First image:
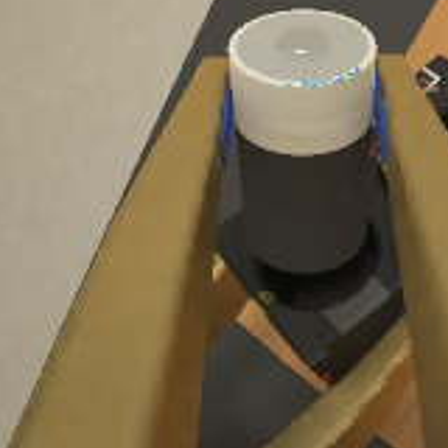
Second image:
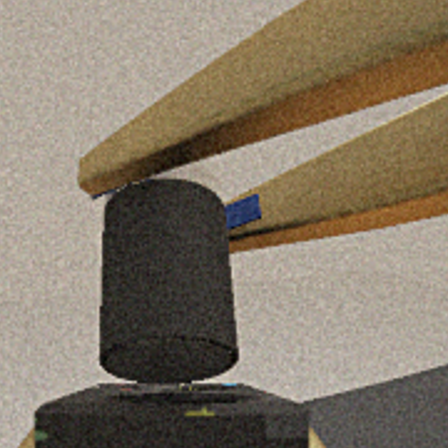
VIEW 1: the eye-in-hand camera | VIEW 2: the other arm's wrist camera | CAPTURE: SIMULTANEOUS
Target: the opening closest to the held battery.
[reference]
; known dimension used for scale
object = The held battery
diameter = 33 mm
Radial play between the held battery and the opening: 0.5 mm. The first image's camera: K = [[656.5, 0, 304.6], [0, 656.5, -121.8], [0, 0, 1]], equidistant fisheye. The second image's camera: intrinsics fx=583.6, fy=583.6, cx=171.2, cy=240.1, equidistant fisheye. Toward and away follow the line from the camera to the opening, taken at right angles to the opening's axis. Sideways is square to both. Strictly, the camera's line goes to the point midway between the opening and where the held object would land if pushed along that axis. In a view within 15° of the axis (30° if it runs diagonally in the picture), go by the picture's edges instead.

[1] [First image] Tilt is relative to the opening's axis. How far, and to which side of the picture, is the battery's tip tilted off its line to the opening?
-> 20° to the left
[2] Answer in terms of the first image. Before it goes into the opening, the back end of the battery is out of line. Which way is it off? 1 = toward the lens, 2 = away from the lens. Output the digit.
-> 2
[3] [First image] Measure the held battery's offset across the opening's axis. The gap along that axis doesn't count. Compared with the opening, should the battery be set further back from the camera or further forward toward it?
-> Further forward
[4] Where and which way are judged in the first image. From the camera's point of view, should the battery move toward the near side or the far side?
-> Toward the near side.
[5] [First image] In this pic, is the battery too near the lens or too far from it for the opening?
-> Too far
